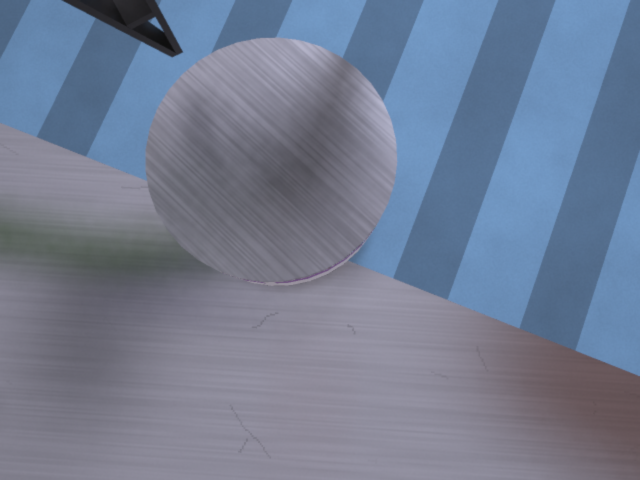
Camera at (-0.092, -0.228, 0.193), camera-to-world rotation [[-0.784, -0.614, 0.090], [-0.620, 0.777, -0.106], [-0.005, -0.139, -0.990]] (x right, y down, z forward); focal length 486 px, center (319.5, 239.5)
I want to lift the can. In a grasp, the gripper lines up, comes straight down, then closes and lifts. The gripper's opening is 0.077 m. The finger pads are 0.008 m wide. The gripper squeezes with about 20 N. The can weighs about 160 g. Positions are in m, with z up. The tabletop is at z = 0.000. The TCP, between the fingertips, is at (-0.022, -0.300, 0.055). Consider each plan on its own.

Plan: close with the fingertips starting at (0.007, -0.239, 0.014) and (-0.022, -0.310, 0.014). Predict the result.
A finger catches its edge, and pushes it aside.

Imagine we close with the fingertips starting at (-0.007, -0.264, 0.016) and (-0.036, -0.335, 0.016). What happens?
A finger hits the can on the way in.
